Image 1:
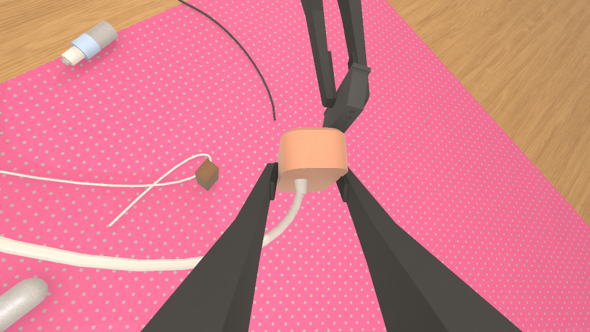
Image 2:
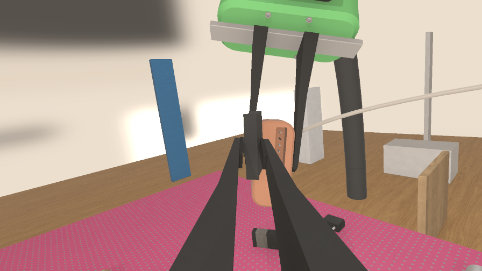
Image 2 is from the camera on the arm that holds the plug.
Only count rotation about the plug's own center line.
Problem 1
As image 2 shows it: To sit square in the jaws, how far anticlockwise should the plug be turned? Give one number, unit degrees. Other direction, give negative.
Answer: -6
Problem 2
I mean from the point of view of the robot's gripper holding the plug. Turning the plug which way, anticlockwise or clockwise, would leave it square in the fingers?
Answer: Clockwise
